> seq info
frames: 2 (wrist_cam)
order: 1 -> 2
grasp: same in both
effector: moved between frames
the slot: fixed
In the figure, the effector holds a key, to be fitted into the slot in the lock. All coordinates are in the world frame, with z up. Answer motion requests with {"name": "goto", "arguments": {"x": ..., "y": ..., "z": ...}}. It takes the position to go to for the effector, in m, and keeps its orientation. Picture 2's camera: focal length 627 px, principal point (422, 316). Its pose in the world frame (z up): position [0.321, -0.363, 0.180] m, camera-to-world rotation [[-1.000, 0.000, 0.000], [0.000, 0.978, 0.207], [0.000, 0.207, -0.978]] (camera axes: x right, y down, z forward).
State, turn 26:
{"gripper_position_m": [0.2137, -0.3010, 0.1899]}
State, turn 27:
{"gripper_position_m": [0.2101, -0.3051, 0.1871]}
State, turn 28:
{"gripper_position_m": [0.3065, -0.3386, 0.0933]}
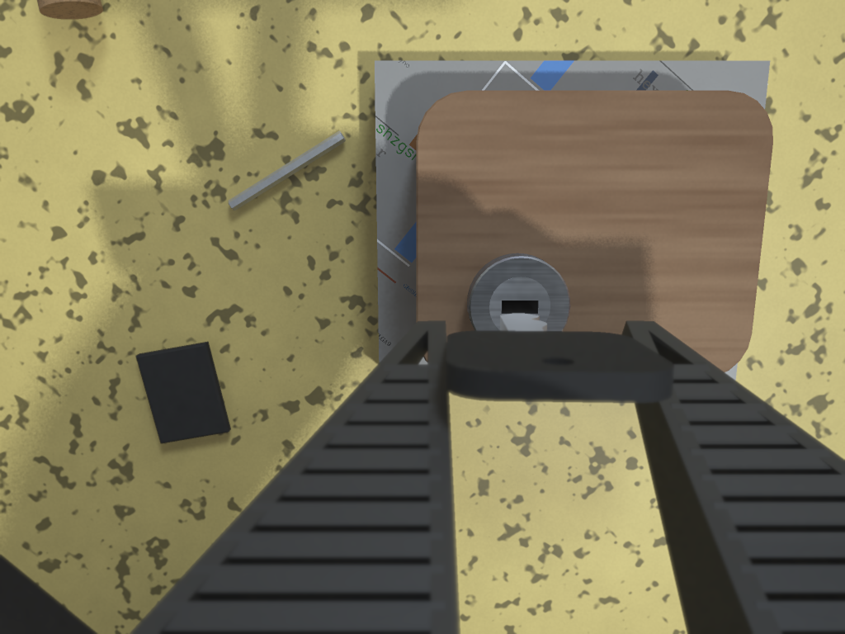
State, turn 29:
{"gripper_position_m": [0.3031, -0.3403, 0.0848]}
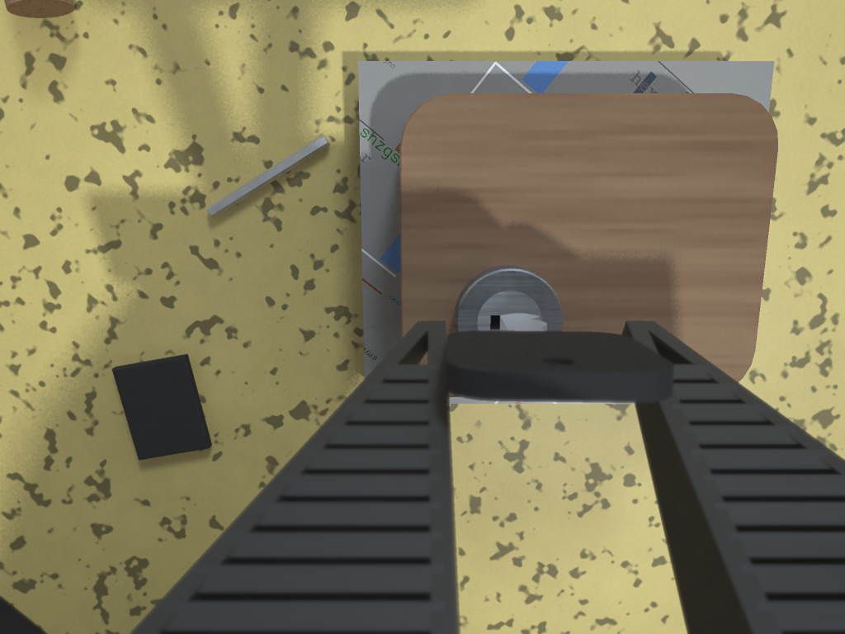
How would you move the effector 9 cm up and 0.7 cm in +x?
{"name": "goto", "arguments": {"x": 0.3101, "y": -0.3403, "z": 0.1748}}
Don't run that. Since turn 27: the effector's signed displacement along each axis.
[0.0930, -0.0352, -0.1023]
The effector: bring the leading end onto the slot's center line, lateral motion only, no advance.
{"name": "goto", "arguments": {"x": 0.3034, "y": -0.3377, "z": 0.0848}}
